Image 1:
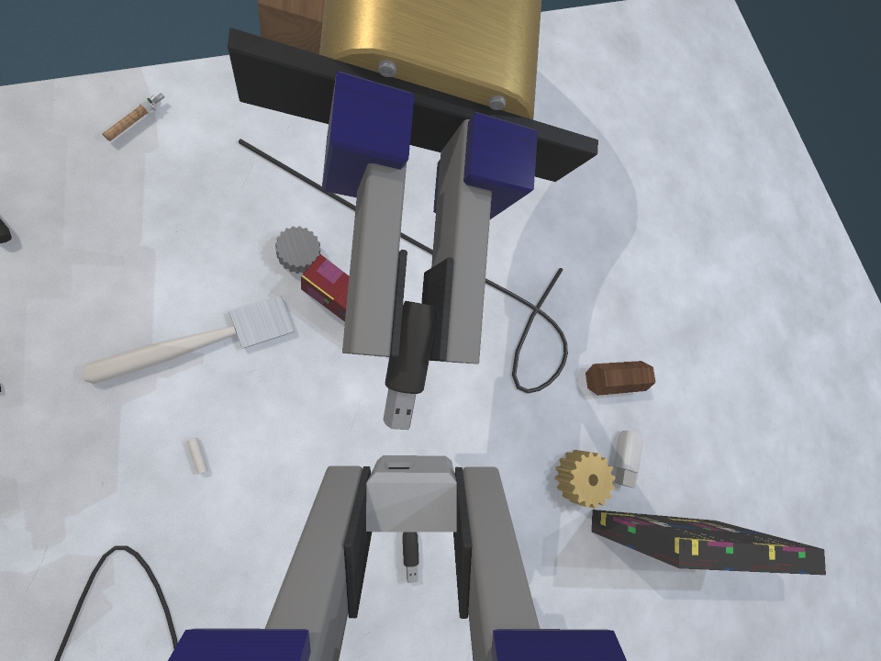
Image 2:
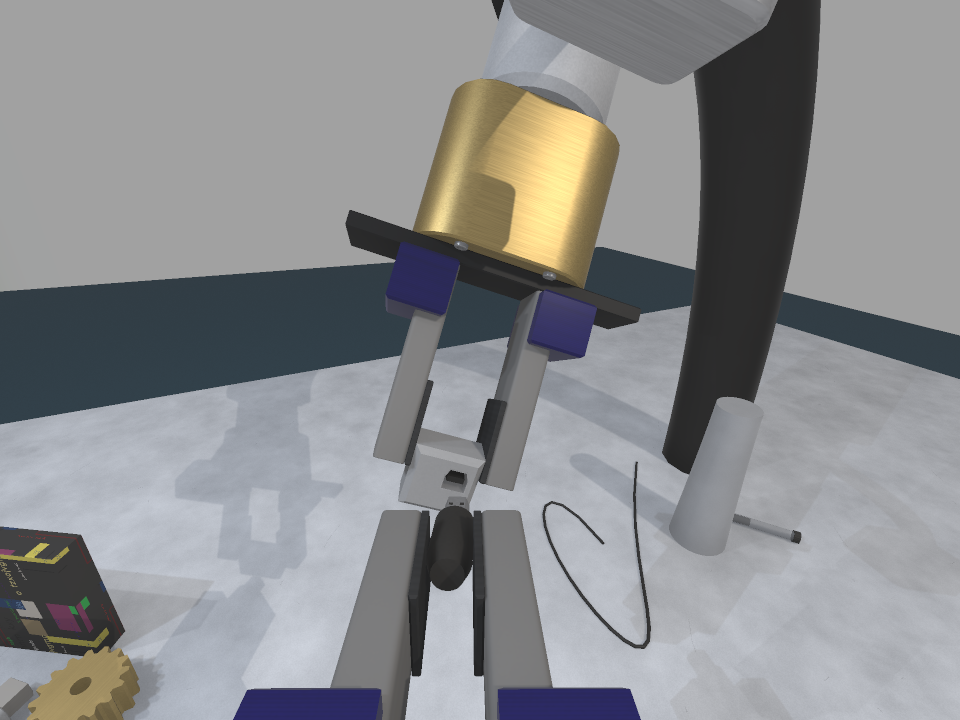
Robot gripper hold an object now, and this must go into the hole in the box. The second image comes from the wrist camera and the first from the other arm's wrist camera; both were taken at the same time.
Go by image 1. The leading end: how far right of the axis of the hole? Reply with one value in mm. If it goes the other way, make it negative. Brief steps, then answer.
Leading end at [397, 425], hole at [399, 465]
Gap along the axis ≈ 11.9 mm
Pushed straight in, it lands at [396, 463]
Its miss has a component of 2.1 px left
Scale that way ≈ 3.24 px/mm
Offset = 2.1 / 3.24 = 0.6 mm
So: -0.6
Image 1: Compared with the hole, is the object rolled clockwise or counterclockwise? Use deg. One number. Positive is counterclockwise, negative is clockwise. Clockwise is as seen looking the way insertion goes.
18
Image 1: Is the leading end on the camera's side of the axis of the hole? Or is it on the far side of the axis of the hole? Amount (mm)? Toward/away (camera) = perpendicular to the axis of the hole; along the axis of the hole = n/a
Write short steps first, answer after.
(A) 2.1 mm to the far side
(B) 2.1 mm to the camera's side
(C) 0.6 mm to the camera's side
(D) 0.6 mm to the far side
Image 1: leading end at [397, 425], hole at [399, 465]
Image 2: leading end at [457, 506], hole at [455, 481]
Let g be the gap along the axis, d the offset away from image 1's camera, and s the offset to the right in image 1
s ≈ -0.7 mm
In image 1 it looks 12.1 mm out along the axis: 0.96 g + 0.26 d = 12.1
In image 2 it looks 8.3 mm out along the axis: 0.53 g + 0.81 d - 0.27 s = 8.3
Solving: g = 12.0 mm, d = 2.1 mm
So: A
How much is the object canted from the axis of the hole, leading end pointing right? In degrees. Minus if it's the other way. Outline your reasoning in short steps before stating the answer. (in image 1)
Leading end at [397, 425]
30 mm back along its center line: [414, 331]
If it were straight, that would be at [398, 329]
The difference has a component of 15.1 px right
At about 3.22 px/mm, that's 15.1 / 3.22 = 4.7 mm
Its tail end leans asin(4.7 / 30) = 9° that way, so its leading end points left
So: -9
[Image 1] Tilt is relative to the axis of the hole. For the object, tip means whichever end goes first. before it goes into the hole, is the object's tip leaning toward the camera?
no
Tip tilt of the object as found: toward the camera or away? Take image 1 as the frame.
As found, the tip is tilted 8° away from the camera.
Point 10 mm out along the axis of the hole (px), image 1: [399, 432]
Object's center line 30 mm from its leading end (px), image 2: [450, 555]
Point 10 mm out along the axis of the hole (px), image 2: [456, 497]
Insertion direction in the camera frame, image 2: [-0.08, -0.31, 0.95]
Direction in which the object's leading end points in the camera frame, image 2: [0.03, -0.13, 0.99]
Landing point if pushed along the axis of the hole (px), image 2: [455, 487]
